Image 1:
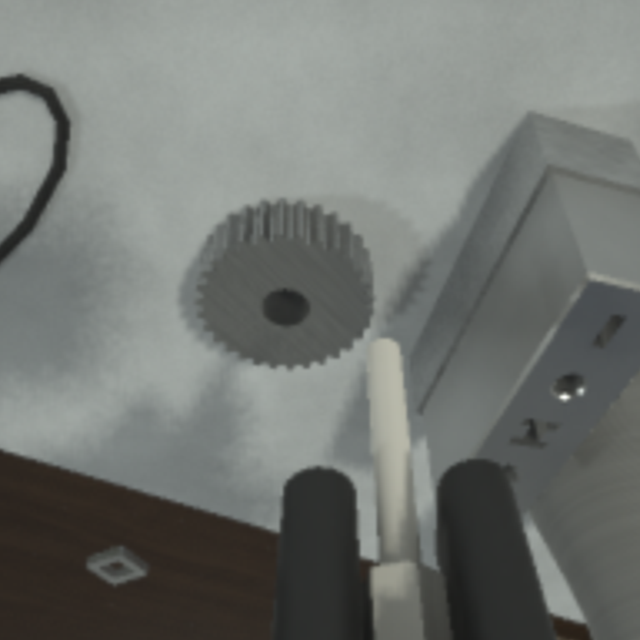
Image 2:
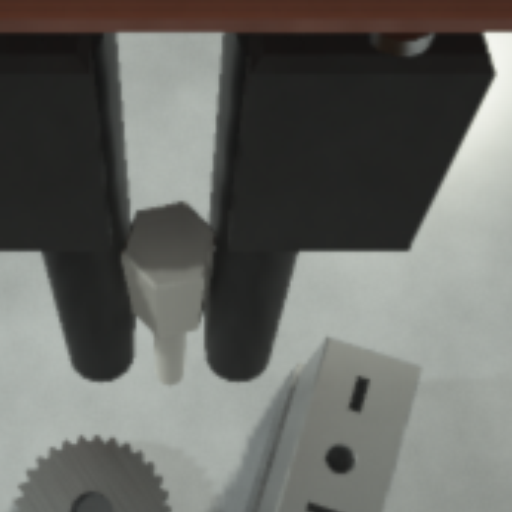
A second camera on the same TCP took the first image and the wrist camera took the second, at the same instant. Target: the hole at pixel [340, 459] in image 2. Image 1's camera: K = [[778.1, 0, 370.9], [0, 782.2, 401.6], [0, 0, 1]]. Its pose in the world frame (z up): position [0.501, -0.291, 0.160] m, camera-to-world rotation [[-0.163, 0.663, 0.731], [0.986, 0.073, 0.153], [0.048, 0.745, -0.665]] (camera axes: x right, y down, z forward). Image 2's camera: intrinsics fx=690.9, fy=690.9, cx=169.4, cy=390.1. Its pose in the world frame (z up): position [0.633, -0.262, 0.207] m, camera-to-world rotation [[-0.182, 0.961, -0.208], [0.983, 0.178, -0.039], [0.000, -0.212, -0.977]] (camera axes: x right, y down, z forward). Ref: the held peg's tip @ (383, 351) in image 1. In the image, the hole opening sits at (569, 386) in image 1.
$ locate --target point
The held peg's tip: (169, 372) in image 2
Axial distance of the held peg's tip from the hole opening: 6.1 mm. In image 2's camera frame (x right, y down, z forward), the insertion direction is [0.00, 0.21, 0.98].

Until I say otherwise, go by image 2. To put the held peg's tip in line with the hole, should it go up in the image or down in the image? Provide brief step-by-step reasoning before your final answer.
Tip at (169, 372), hole at (340, 459)
Gap along the axis ≈ 6.1 mm
Pushed straight in, it lands at (169, 378)
Its miss has a component of 80.9 px up in the image
Scale that way ≈ 4.37 px/mm
Offset = 80.9 / 4.37 = 18.5 mm
Final answer: down
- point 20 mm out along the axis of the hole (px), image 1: (592, 465)
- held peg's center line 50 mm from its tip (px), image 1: (404, 609)
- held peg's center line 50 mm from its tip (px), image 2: (169, 292)
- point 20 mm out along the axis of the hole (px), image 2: (365, 447)
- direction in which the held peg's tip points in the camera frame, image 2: [0.00, 0.21, 0.98]
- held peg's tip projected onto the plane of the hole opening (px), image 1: (381, 327)
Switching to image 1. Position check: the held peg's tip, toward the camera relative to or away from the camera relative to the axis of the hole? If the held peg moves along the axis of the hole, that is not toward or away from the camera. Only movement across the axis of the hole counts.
toward
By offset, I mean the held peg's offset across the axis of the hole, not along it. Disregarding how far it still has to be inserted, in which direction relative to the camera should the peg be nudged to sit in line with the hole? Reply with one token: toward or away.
away
